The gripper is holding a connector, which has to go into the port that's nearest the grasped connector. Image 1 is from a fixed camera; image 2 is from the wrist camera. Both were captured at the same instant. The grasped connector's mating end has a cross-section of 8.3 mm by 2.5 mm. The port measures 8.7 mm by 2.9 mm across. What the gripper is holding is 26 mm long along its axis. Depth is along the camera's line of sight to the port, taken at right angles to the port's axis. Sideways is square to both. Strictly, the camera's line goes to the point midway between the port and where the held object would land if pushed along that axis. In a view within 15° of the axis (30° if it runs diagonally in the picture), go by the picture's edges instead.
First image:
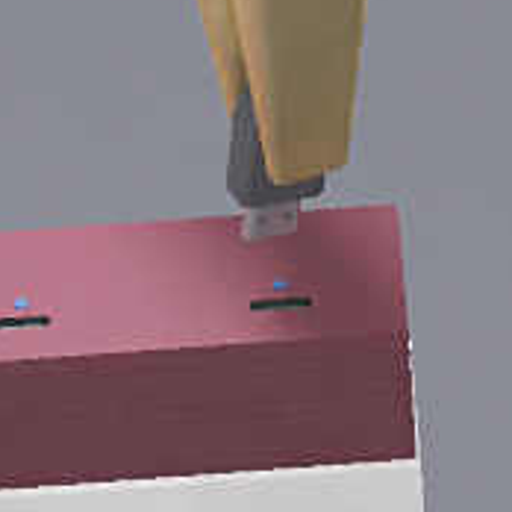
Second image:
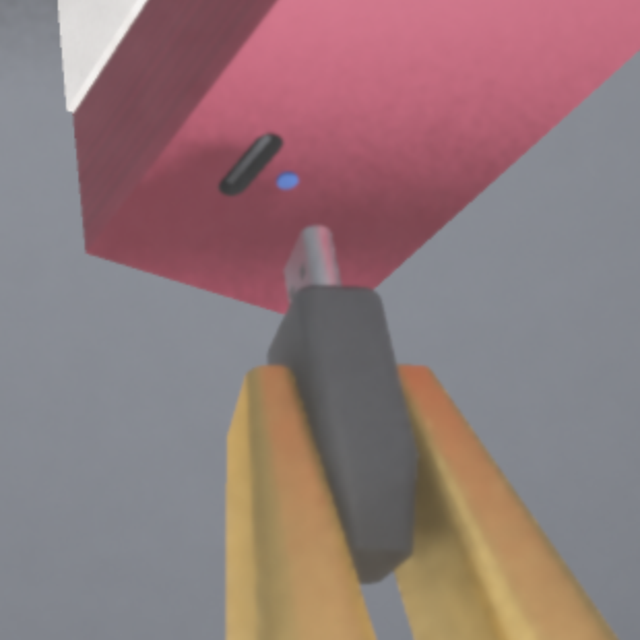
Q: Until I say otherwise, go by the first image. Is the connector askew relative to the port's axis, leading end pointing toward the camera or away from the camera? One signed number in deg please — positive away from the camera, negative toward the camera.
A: 0

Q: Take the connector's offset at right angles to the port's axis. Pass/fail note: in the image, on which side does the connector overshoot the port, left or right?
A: Left

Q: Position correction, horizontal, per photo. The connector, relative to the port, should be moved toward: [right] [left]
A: Right

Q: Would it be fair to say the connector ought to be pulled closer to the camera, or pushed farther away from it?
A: pulled

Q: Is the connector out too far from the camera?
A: Yes

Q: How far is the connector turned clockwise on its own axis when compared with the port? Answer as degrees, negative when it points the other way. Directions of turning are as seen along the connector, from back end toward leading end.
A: -25

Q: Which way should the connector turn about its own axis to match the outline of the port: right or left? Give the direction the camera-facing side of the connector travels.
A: Left

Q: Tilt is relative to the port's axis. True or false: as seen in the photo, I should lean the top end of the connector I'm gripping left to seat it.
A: True
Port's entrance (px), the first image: (280, 304)
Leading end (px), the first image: (269, 233)
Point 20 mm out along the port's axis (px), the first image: (269, 185)
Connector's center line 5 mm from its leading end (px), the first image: (272, 203)
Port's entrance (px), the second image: (250, 165)
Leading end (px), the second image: (306, 250)
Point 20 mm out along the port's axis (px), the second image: (303, 339)
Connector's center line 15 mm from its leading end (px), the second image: (336, 417)
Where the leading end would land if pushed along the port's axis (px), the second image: (278, 169)
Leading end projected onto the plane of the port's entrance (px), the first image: (275, 293)

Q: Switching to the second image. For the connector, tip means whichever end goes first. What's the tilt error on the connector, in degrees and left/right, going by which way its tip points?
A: 7° right

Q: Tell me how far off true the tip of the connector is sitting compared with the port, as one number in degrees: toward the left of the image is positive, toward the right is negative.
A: -7°

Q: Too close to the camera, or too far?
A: Too far.

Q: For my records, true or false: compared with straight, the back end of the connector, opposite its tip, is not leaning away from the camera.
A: False

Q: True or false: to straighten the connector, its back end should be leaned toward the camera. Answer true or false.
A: true
